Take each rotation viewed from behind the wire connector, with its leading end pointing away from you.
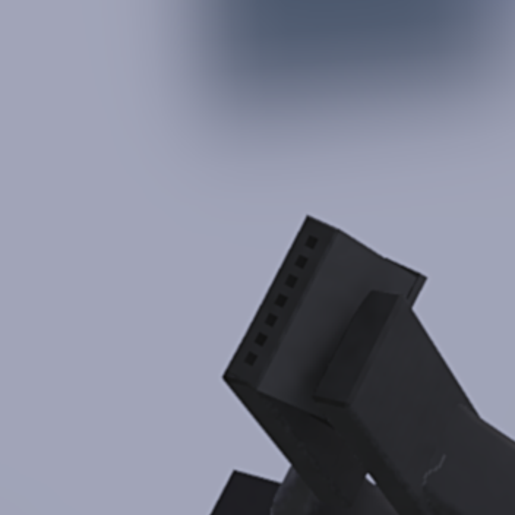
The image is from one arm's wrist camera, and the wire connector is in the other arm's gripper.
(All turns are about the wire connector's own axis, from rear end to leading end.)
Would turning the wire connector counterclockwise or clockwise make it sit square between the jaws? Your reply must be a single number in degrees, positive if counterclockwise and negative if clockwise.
-14.1
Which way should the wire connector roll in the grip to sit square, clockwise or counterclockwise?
Clockwise
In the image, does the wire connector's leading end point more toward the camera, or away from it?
Toward
